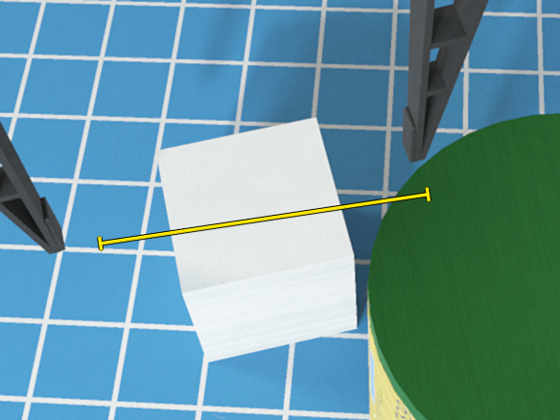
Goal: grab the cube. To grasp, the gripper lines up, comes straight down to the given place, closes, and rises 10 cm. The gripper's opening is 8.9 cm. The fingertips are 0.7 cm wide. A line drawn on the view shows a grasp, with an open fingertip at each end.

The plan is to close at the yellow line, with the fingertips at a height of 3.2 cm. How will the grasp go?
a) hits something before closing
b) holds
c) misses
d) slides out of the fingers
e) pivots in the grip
b
